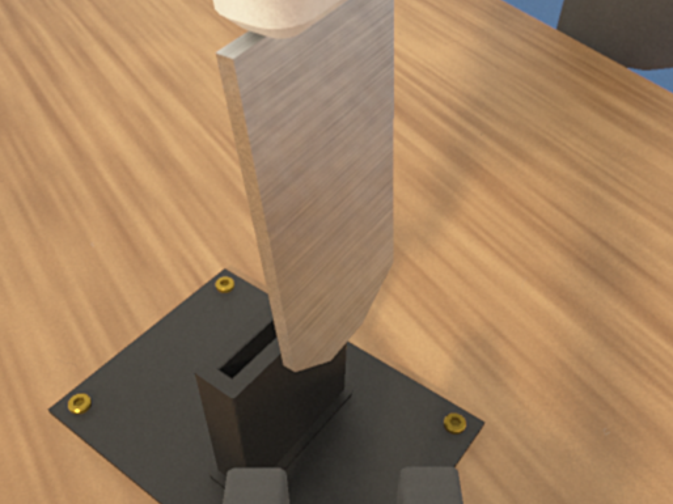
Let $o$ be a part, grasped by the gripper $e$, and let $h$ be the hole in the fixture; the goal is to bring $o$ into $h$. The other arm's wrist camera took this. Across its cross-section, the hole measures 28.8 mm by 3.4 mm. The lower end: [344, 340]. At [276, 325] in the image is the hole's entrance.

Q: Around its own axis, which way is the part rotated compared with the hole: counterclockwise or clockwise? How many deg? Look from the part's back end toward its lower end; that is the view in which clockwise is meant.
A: 1° counterclockwise

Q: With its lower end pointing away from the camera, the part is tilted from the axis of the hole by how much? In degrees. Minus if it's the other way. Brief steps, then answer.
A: If it were straight, the part would be seen about 39° from end-on
It's seen about 37° from end-on
Its back end leans 39 - 37 = 2° towards the camera, so its lower end points away from the camera
=> +2

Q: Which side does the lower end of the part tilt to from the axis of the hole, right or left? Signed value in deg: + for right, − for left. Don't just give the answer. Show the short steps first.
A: Lower end at [344, 340]
50 mm back along its center line: [320, 79]
If it were straight, that would be at [356, 71]
The difference has a component of 36.2 px left
At about 8.56 px/mm, that's 36.2 / 8.56 = 4.2 mm
Its back end leans asin(4.2 / 50) = 5° that way, so its lower end points right
=> +5

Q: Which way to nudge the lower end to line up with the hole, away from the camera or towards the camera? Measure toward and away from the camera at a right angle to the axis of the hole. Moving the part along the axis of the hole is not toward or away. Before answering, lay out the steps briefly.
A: Lower end at [344, 340], hole at [276, 325]
Gap along the axis ≈ 7.9 mm
Pushed straight in, it lands at [343, 367]
Its miss has a component of 43.2 px towards the camera
Scale that way ≈ 4.15 px/mm
Offset = 43.2 / 4.15 = 10.4 mm
=> away
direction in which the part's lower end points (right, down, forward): [0.06, 0.64, 0.76]
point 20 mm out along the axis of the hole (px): [271, 249]
